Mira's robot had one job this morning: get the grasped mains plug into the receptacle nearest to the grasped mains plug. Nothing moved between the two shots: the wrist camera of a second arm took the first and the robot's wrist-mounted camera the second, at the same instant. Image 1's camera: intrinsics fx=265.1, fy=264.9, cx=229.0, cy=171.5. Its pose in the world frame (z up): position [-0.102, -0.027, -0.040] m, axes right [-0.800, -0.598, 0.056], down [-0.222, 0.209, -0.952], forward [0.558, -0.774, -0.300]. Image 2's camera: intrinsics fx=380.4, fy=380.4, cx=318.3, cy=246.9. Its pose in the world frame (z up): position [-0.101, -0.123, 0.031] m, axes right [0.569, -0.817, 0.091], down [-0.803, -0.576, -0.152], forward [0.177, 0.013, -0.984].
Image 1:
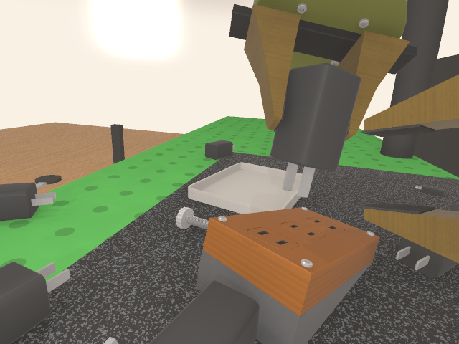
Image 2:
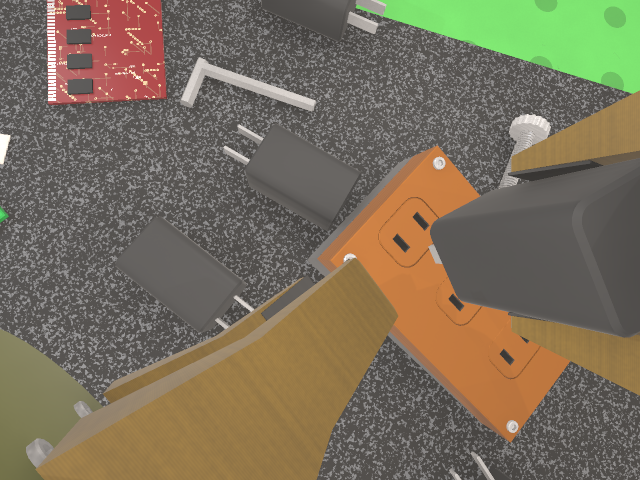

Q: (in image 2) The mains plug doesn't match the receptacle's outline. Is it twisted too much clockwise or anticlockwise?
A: clockwise
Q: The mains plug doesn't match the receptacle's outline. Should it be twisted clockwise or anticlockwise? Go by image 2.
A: anticlockwise
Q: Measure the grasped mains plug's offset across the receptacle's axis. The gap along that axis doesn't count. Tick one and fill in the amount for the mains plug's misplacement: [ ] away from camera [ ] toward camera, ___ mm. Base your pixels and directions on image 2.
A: Toward camera, 1.0 mm
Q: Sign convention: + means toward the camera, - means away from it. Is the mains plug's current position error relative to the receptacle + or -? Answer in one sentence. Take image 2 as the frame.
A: The error is +.
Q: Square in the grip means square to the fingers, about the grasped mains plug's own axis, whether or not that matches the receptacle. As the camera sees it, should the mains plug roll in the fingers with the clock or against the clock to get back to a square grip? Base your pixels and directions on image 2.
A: with the clock
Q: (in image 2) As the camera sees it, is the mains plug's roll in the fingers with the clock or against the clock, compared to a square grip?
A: against the clock
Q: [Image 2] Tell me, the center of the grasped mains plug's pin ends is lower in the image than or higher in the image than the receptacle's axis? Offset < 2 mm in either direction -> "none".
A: Lower
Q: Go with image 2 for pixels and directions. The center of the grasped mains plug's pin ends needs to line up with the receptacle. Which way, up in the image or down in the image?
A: Up
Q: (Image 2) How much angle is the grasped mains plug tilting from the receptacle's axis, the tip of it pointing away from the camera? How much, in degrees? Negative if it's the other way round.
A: +1
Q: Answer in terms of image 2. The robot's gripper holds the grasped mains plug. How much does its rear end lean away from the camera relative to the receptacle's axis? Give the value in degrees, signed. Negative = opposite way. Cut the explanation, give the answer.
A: -1
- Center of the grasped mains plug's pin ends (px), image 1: (294, 193)
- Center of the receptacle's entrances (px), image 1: (272, 237)
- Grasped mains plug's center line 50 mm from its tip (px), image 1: (317, 100)
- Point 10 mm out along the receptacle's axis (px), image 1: (276, 220)
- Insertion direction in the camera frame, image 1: [-0.21, 0.97, 0.14]
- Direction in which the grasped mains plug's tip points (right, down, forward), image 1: [-0.20, 0.97, 0.15]
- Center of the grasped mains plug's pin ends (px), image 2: (448, 245)
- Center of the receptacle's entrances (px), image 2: (411, 232)
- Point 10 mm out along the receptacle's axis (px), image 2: (423, 231)
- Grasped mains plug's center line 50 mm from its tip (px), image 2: (583, 244)
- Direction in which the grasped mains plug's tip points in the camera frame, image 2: [-0.25, 0.00, 0.97]
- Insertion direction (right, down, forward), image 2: [-0.25, -0.01, 0.97]
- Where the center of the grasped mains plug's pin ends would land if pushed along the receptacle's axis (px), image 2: (409, 245)
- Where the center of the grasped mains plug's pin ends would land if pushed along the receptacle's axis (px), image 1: (282, 240)
